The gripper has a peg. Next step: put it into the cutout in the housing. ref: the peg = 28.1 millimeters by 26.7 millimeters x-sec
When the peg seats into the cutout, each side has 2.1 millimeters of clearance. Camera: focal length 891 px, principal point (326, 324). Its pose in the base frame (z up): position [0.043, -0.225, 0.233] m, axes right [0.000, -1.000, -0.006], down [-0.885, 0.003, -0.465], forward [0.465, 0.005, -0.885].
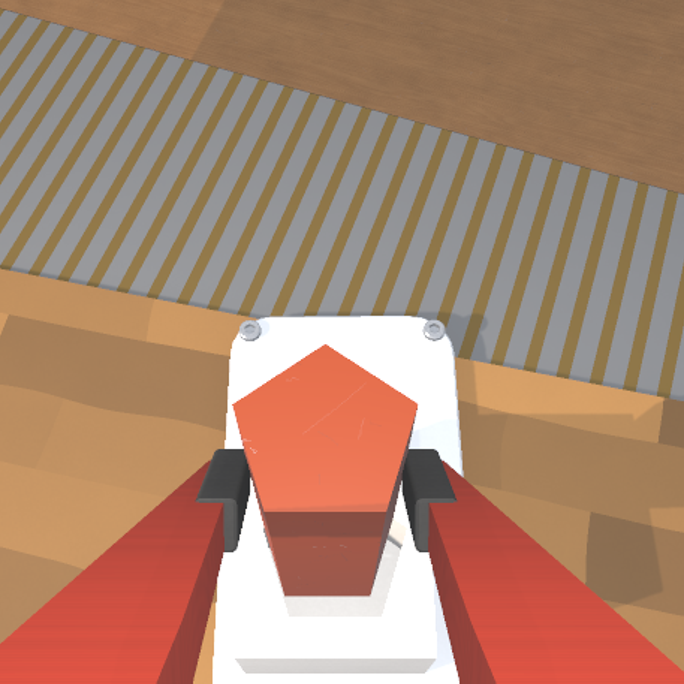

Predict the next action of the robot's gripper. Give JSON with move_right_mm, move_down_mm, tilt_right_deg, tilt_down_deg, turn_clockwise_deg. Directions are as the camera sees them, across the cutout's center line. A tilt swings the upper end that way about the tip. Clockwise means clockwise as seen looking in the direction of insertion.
{"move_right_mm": 1.6, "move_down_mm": -0.7, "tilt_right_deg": 0, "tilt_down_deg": 0, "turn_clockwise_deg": 0}
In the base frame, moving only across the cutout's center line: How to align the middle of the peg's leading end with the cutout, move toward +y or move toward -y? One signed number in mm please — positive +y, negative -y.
-1.6
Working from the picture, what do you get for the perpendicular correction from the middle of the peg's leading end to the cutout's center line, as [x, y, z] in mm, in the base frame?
[0.7, -1.6, 0.0]
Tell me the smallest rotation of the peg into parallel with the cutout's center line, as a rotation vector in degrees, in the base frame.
[0, 0, 0]
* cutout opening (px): (335, 551)
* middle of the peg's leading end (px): (327, 537)
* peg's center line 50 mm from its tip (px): (325, 457)
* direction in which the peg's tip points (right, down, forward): [0.01, 0.47, 0.88]
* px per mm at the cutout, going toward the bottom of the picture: 4.5
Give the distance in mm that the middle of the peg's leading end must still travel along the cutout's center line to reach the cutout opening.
Unclear when looking along the axis: about 4 to 26 mm. A side view would help.
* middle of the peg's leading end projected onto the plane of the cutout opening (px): (327, 554)
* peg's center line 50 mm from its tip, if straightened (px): (325, 458)
